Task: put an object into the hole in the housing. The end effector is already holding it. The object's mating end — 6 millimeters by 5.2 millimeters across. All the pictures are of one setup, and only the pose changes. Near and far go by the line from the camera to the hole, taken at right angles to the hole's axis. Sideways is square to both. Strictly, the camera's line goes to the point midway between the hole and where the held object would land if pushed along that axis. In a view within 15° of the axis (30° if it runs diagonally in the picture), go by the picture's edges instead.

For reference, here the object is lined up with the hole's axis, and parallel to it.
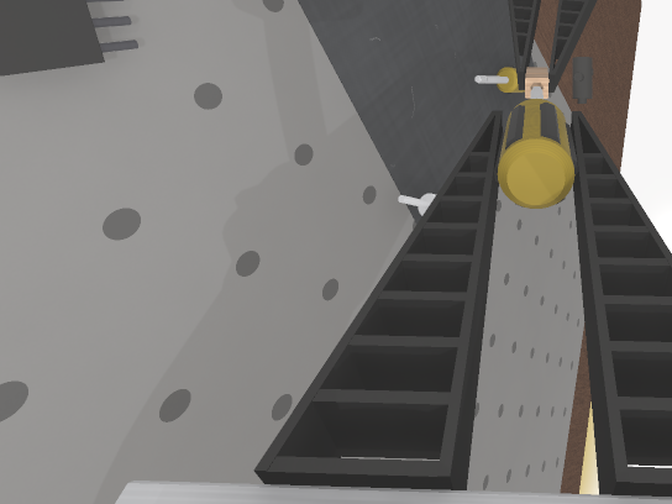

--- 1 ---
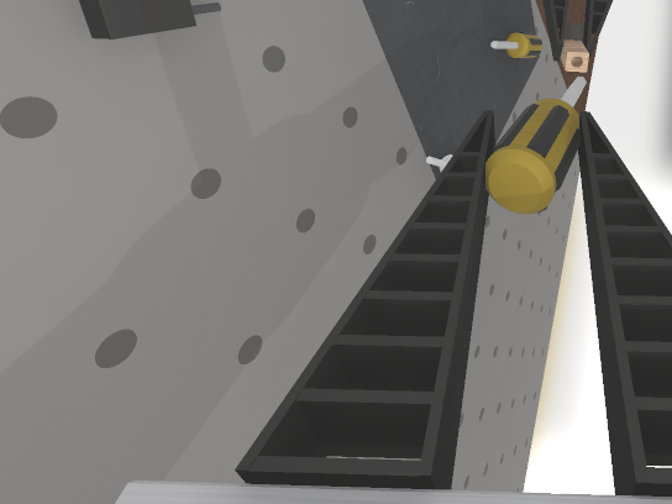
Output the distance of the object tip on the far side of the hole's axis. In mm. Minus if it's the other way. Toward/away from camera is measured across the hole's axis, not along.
+1
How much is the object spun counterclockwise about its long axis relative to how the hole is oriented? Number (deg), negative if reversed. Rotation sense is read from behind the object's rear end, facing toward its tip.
+1

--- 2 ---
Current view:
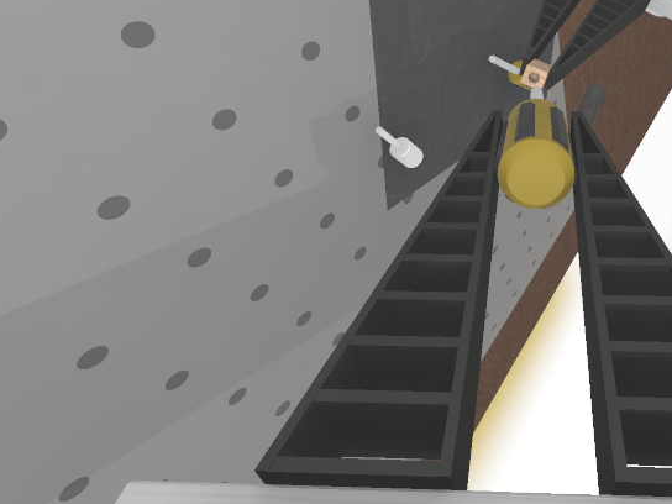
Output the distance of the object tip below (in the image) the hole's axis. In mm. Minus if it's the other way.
+3
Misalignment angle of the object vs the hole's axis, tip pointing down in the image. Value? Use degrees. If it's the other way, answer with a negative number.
-4
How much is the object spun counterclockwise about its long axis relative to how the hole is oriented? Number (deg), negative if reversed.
+3

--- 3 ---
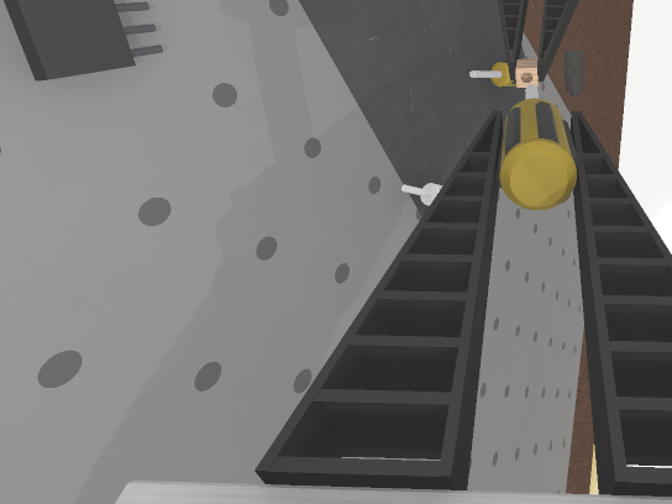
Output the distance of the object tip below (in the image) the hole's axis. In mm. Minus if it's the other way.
0
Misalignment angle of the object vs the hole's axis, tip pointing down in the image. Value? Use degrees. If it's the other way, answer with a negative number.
-1
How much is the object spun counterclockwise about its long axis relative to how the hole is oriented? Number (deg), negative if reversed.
+4

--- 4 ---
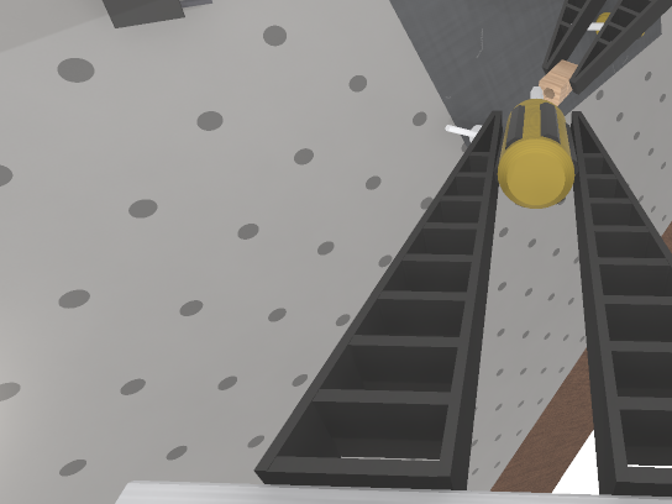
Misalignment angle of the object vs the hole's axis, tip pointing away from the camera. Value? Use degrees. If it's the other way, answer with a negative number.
+30

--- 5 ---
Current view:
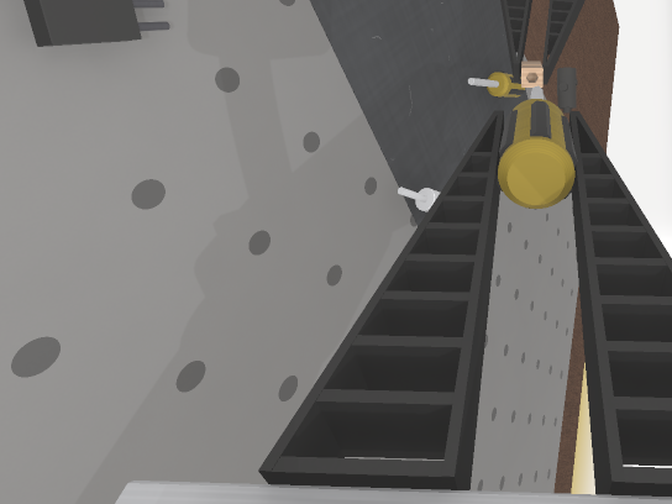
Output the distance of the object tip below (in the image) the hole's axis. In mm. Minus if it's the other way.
+2
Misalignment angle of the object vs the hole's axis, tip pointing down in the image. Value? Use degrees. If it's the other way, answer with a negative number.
-3
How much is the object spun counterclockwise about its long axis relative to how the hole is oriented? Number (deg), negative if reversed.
+16

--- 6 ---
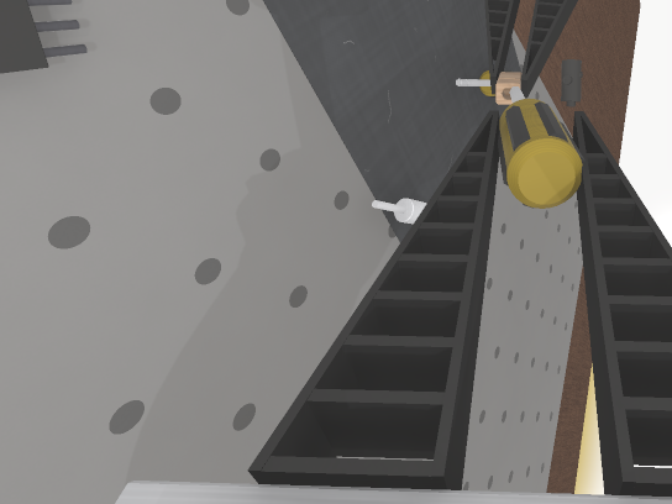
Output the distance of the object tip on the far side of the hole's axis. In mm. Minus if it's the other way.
-3
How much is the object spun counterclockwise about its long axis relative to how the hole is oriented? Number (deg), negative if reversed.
0

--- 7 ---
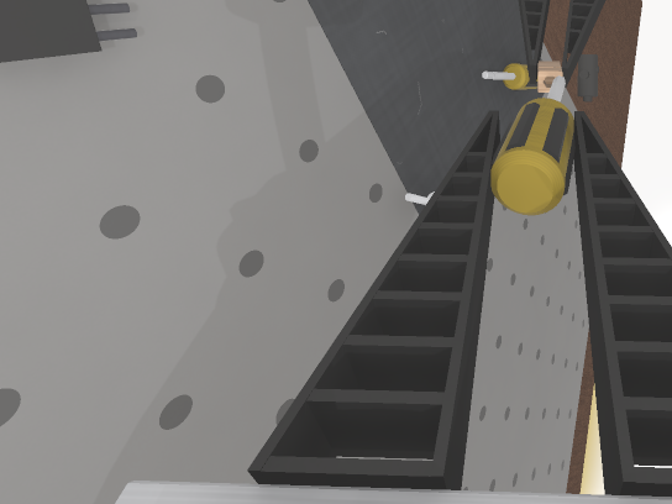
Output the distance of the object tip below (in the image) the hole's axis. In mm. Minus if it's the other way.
-1
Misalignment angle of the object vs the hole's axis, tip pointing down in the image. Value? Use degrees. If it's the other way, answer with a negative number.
-5
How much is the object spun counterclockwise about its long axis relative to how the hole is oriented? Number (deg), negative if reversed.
-17
